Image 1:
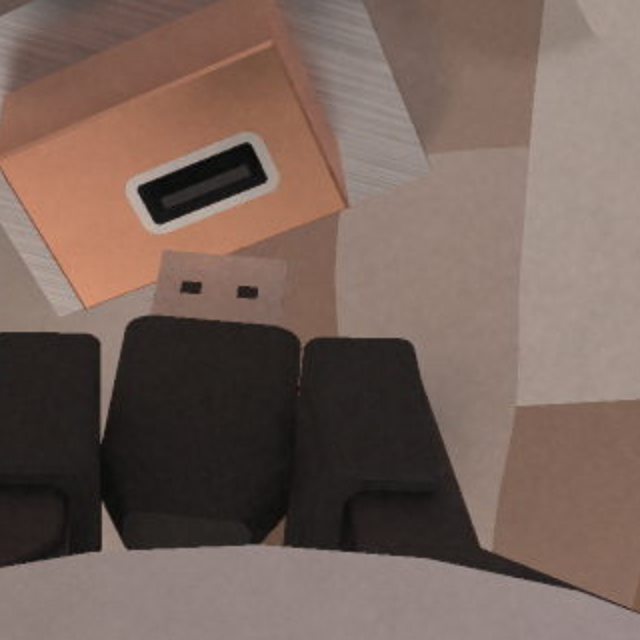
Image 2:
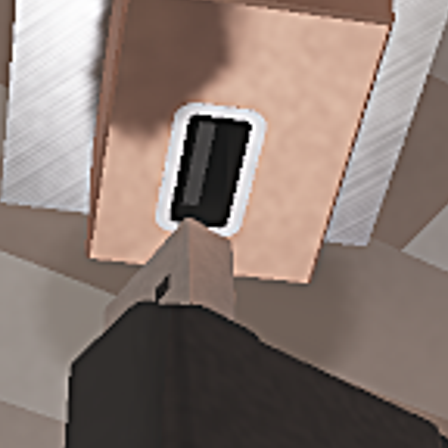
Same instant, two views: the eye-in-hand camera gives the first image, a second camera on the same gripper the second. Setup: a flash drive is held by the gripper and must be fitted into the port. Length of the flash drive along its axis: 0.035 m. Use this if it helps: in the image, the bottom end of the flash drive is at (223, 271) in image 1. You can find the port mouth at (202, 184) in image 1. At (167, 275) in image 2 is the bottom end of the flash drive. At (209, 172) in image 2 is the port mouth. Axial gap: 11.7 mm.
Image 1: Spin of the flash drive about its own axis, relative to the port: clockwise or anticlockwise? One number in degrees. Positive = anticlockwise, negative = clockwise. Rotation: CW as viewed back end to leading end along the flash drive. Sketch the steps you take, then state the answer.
Across its leading end, its midline runs from (162, 266) to (285, 277)
Matched to the port, that would run from (167, 288) to (280, 254)
So it's rolled about 26° clockwise
=> -26

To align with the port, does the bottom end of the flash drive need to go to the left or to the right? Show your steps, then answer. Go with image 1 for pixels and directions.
Leading end at (223, 271), port at (202, 184)
Gap along the axis ≈ 11.7 mm
Pushed straight in, it lands at (219, 207)
Its miss has a component of 16.2 px to the right
Scale that way ≈ 9.75 px/mm
Offset = 16.2 / 9.75 = 1.7 mm
=> left

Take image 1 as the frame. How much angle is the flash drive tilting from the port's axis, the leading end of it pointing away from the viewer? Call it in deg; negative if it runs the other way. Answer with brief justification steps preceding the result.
Leading end at (223, 271)
30 mm back along its center line: (192, 493)
If it were straight, that would be at (235, 479)
The difference has a component of 14.3 px away from the viewer
At about 8.99 px/mm, that's 14.3 / 8.99 = 1.6 mm
Its back end leans asin(1.6 / 30) = 3° that way, so its leading end points toward the viewer
=> -3

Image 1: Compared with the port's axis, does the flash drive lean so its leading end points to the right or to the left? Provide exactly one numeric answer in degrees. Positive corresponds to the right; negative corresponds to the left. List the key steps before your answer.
Leading end at (223, 271)
30 mm back along its center line: (192, 493)
If it were straight, that would be at (235, 479)
The difference has a component of 44.1 px to the left
At about 12.18 px/mm, that's 44.1 / 12.18 = 3.6 mm
Its back end leans asin(3.6 / 30) = 7° that way, so its leading end points to the right
=> 7

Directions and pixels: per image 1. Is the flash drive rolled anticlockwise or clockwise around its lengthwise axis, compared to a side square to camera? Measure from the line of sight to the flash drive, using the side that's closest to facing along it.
anticlockwise

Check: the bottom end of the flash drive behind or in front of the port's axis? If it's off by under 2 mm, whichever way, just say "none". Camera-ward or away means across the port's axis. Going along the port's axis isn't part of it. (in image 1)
behind

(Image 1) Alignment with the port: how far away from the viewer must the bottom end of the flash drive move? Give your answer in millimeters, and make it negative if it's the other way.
-2.9

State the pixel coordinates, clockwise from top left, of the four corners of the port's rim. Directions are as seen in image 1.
(134, 187), (249, 140), (269, 181), (156, 226)

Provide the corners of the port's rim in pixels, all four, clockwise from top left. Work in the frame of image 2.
(189, 112), (253, 121), (226, 228), (167, 221)

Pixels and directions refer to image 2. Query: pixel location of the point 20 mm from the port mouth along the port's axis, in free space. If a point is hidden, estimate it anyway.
(208, 355)

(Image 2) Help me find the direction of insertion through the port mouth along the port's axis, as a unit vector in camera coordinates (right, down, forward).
[-0.02, -0.81, 0.59]

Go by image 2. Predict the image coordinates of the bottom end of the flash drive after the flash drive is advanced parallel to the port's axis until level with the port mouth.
(169, 172)
